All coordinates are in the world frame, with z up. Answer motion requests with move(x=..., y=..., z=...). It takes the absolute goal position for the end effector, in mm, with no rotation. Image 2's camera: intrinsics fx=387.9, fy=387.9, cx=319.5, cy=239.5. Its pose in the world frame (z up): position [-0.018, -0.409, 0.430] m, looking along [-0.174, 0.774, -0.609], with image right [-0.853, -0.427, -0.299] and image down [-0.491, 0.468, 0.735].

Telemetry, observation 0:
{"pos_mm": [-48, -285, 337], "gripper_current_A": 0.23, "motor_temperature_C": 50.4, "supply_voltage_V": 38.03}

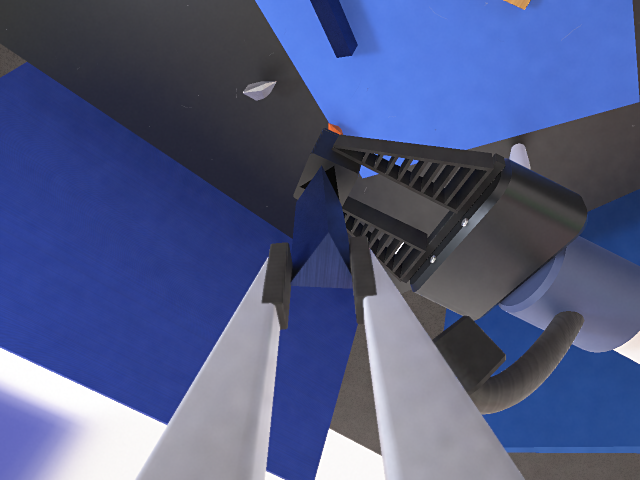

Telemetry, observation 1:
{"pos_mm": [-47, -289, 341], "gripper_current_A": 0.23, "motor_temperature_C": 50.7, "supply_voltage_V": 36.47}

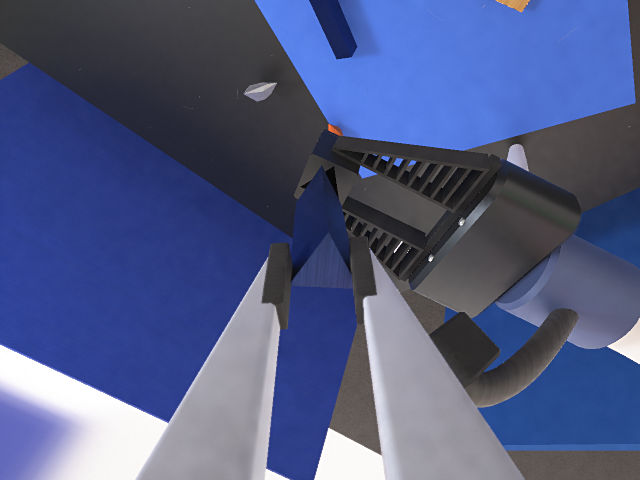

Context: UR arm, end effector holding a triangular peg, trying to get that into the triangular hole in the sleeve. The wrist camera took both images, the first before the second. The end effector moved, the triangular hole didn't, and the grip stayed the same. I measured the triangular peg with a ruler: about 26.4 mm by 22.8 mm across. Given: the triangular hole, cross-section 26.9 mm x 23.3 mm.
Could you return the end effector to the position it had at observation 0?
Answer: move(x=-48, y=-285, z=337)
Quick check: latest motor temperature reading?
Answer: 50.7 C
